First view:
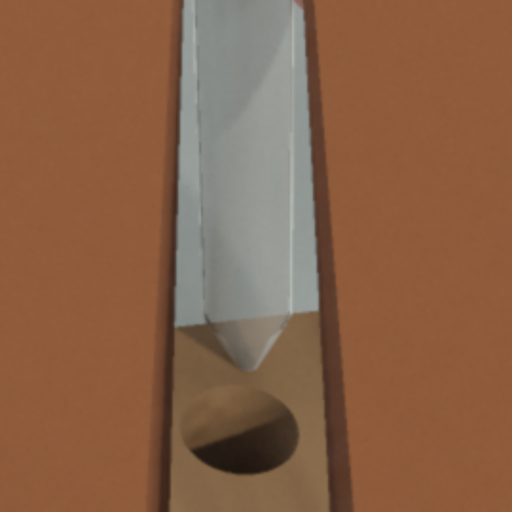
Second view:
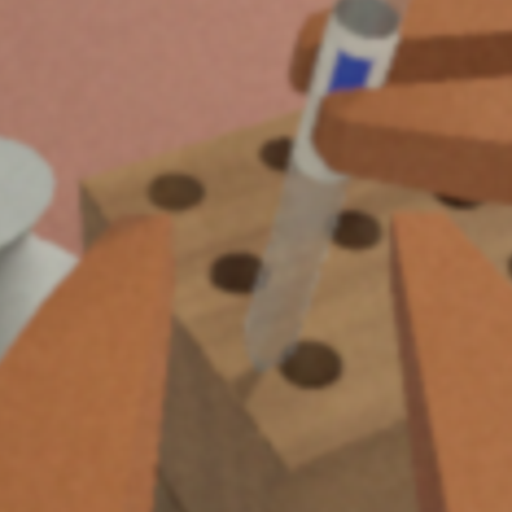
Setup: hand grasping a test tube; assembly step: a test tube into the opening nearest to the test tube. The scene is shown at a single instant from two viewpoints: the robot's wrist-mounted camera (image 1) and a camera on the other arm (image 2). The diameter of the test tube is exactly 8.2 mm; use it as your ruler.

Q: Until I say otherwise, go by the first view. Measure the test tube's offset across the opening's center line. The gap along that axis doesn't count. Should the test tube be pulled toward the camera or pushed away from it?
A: pulled

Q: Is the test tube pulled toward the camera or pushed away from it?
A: pushed

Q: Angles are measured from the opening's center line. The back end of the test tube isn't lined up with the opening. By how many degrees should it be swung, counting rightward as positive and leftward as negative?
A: +7°

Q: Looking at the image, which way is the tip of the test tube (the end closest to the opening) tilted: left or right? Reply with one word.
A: right

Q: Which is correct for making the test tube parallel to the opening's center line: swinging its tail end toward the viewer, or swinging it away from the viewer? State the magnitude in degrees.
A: 7° away

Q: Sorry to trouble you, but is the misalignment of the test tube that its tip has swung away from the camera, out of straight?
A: Yes
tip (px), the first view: (247, 363)
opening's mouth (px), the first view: (239, 428)
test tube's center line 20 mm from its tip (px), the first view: (245, 204)
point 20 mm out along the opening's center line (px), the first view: (268, 252)
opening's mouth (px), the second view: (310, 364)
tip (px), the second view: (261, 367)
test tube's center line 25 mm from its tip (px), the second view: (290, 269)
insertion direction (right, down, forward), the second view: [-0.08, 0.70, 0.71]
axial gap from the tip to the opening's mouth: 0.3 mm
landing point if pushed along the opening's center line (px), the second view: (260, 368)
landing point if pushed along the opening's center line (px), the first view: (247, 365)

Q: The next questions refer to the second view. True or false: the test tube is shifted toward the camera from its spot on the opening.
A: True

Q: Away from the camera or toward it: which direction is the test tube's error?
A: Toward the camera.
